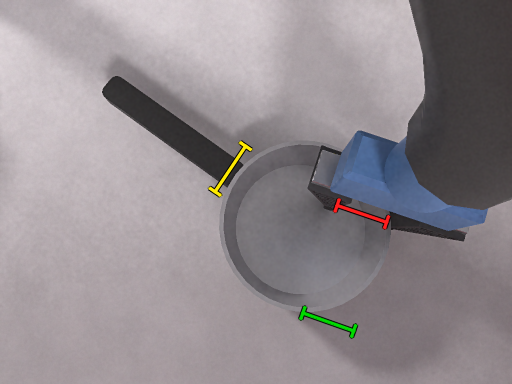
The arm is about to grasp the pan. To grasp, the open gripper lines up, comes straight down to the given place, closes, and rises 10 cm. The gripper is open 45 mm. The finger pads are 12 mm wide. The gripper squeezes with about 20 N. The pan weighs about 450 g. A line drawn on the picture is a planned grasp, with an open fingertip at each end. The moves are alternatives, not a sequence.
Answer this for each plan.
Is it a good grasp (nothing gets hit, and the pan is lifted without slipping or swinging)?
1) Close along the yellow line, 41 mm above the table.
No.
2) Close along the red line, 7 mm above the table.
No.
